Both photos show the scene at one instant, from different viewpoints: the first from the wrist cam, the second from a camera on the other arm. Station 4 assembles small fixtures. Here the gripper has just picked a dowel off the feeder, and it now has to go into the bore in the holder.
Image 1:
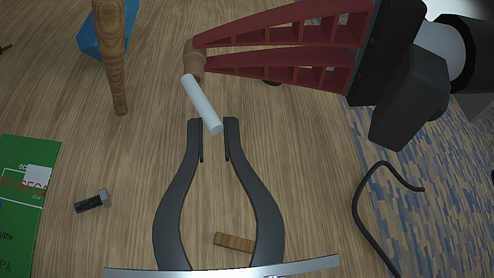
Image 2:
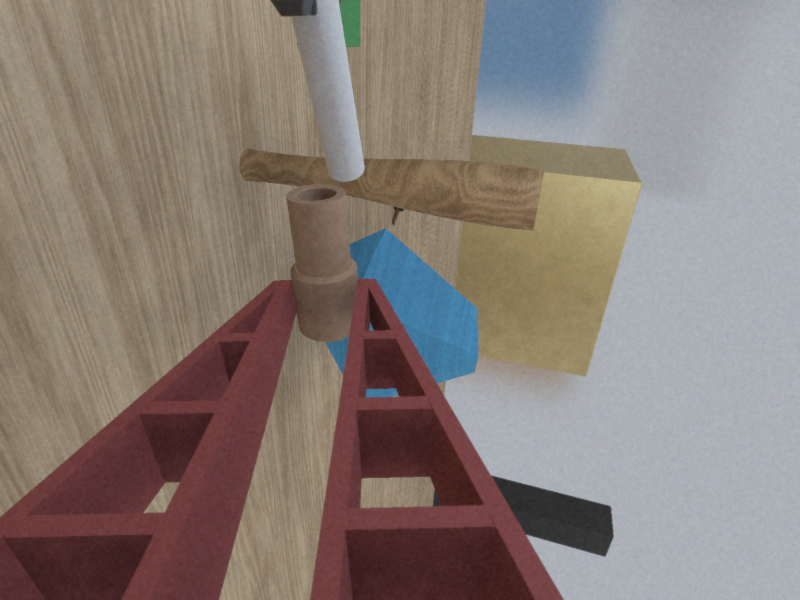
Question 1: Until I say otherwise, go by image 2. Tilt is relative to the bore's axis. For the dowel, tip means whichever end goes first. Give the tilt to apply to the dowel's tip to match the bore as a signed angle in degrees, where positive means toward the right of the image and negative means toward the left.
-6.4°

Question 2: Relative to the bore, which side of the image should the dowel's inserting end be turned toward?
Left

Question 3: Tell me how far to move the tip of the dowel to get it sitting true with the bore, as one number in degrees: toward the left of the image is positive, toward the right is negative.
6.4°

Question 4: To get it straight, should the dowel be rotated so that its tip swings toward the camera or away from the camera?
Toward the camera

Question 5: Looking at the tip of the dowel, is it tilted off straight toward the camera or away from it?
Away

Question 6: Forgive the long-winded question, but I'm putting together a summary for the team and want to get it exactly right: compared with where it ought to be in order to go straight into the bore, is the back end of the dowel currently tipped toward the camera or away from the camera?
Toward

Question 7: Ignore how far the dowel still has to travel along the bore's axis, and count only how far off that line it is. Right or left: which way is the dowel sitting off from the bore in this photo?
right

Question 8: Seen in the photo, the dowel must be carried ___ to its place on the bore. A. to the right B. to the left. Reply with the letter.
B

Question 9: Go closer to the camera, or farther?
Closer.

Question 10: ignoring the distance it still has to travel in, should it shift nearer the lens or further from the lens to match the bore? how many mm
nearer the lens, 2 mm
